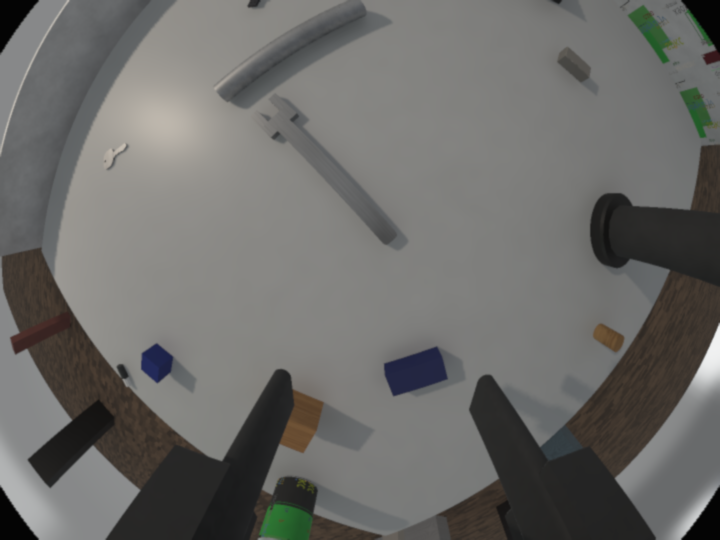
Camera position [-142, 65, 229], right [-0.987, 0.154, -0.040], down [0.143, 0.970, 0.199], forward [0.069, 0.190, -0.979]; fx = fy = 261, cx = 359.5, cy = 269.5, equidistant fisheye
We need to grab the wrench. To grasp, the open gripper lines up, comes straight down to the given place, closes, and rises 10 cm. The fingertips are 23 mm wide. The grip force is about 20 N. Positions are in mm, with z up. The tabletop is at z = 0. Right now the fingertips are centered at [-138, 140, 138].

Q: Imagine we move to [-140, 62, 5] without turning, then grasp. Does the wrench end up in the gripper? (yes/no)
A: yes
